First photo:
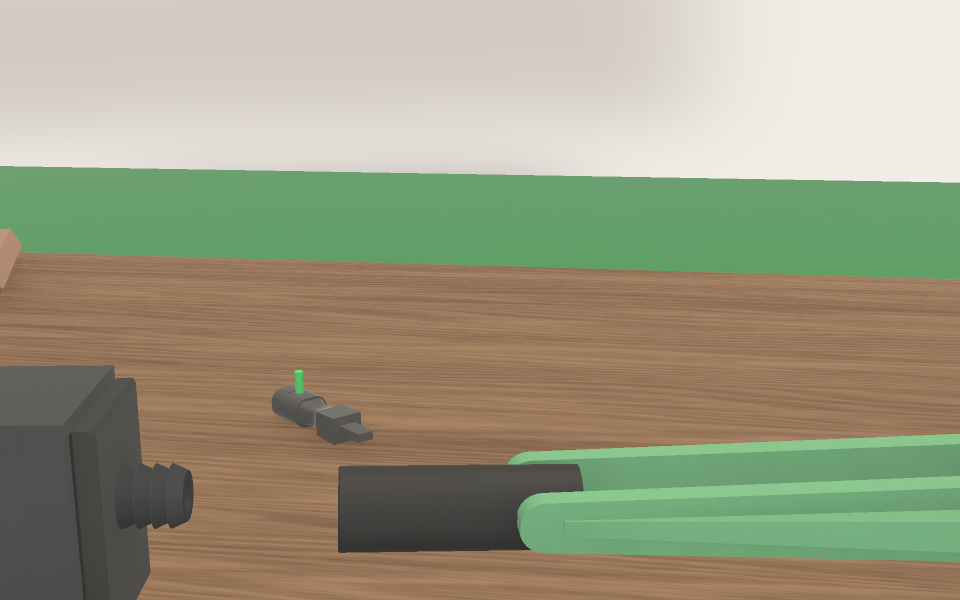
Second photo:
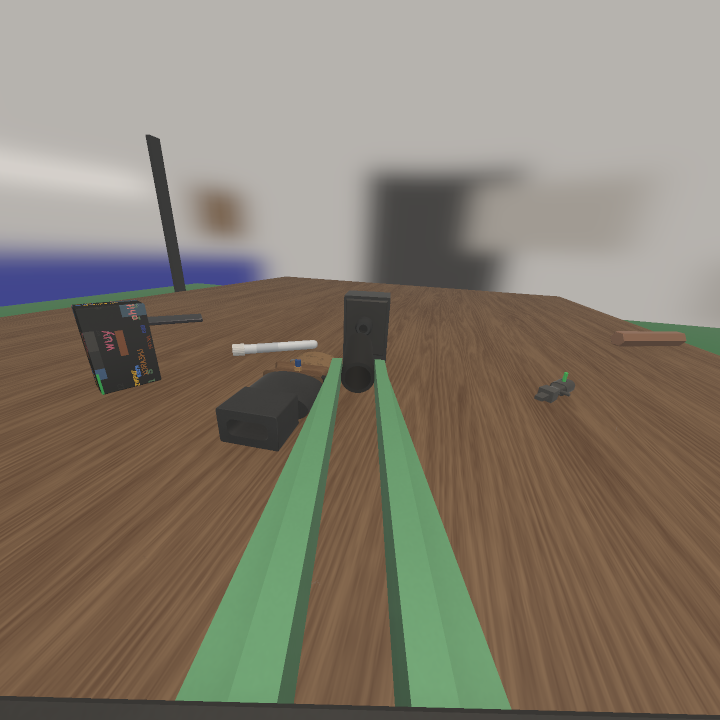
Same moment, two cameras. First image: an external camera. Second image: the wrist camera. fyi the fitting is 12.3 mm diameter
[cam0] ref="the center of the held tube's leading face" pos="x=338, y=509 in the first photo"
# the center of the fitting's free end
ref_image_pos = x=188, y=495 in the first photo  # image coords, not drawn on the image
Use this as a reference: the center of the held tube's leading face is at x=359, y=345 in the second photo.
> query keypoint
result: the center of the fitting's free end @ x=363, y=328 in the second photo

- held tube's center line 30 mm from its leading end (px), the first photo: x=496, y=507
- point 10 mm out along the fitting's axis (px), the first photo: x=241, y=495
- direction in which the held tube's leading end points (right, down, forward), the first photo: [-1.00, 0.00, -0.09]
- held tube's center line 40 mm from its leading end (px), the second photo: x=357, y=372
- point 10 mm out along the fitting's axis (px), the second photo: x=361, y=332
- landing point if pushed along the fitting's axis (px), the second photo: x=362, y=333
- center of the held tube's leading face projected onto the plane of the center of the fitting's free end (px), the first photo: x=189, y=510
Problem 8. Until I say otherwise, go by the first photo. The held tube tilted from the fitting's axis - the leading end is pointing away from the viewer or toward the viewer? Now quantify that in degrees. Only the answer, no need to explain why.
toward, 5 degrees
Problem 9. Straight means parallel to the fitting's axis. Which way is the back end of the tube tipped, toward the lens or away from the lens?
Away from the lens
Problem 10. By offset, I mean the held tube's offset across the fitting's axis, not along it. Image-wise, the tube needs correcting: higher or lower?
Higher
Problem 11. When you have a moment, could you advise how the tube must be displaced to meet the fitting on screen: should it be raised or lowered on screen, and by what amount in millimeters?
Raised, 2.8 mm
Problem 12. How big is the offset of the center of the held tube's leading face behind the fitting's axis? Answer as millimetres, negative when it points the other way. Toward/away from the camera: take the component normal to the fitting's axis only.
+1.1
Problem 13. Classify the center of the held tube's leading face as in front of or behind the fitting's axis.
behind
